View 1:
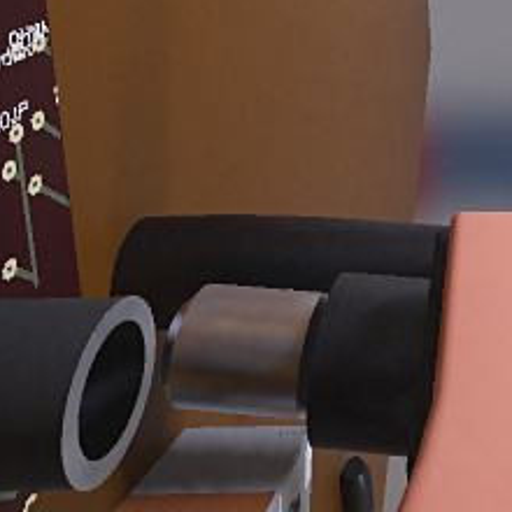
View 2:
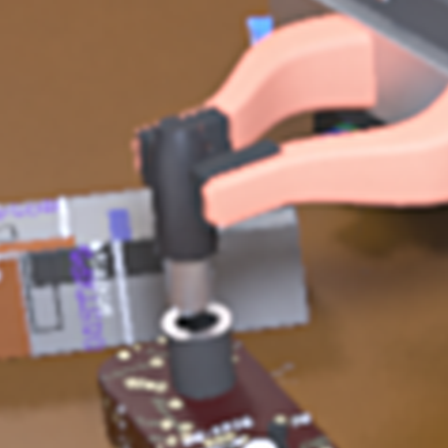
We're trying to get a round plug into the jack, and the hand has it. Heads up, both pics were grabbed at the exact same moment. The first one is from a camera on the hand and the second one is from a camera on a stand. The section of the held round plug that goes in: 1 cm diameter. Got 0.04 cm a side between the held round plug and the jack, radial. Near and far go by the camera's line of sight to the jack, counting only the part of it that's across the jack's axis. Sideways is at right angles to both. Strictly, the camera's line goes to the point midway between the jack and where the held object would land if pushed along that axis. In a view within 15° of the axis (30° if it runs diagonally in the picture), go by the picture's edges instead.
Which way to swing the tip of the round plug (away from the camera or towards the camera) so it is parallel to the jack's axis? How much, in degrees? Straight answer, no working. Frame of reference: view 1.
0.9° towards
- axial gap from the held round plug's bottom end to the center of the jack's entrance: 5.3 mm
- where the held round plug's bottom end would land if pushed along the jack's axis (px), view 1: [123, 343]
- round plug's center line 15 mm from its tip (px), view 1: [342, 356]
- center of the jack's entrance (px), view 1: [113, 386]
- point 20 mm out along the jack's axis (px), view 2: [187, 240]
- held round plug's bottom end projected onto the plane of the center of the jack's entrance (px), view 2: [193, 329]
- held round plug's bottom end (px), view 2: [191, 307]
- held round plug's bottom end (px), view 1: [181, 342]
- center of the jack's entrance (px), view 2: [196, 321]
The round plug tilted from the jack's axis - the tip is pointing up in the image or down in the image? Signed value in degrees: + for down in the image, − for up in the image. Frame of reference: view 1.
-5.2
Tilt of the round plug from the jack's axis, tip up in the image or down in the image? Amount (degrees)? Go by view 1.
5.2° up
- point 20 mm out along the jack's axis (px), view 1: [337, 382]
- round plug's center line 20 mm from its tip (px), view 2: [185, 222]
